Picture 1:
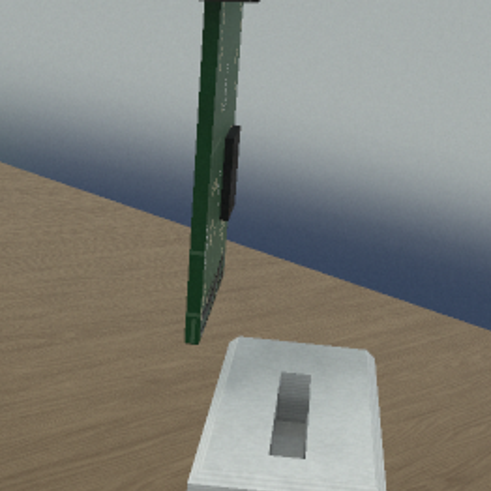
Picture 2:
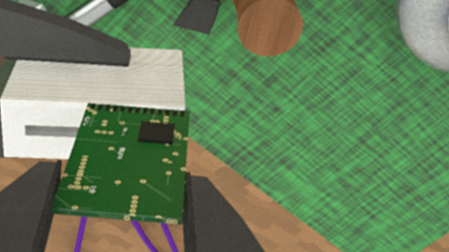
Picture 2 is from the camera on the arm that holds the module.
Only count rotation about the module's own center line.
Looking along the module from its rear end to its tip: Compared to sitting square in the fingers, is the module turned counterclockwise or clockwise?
Counterclockwise
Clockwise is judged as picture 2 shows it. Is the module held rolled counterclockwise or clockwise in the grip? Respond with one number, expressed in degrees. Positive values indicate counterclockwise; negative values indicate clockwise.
3
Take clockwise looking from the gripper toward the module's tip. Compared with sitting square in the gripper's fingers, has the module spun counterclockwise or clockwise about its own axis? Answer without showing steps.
Counterclockwise
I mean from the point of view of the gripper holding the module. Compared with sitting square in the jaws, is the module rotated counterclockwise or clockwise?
Counterclockwise
